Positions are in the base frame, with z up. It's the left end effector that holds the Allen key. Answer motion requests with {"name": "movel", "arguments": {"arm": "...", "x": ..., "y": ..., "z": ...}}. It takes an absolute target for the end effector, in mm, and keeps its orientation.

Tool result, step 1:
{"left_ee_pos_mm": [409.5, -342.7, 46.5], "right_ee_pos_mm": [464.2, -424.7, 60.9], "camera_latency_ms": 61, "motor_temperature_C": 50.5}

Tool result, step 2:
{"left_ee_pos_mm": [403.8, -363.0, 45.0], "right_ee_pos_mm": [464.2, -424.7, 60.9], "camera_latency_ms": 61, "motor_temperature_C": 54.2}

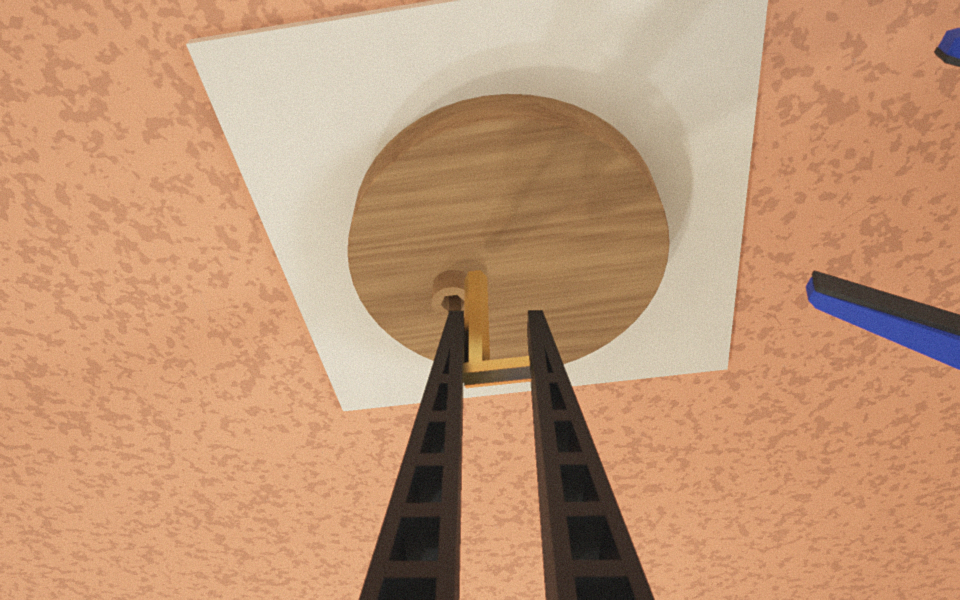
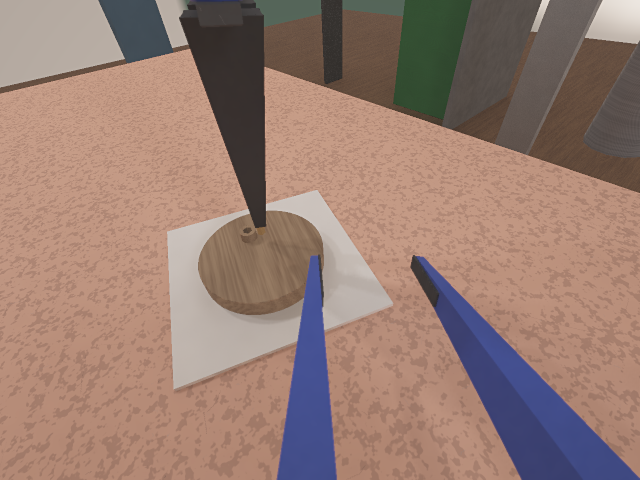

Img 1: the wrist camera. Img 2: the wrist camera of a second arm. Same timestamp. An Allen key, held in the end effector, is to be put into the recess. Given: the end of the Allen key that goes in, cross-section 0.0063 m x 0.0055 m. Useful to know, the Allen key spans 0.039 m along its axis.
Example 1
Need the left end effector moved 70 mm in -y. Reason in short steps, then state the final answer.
Now at [403.8, -363.0, 45.0]
Move by [0.0, -70.0, 0.0]
x: 403.8 + 0.0 = 403.8
y: -363.0 - 70.0 = -433.0
z: 45.0 + 0.0 = 45.0
So: {"name": "movel", "arguments": {"arm": "left", "x": 403.8, "y": -433.0, "z": 45.0}}
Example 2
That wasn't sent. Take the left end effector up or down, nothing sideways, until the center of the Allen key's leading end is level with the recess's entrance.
{"name": "movel", "arguments": {"arm": "left", "x": 403.8, "y": -363.0, "z": 44.0}}
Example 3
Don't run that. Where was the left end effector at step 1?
[409.5, -342.7, 46.5]
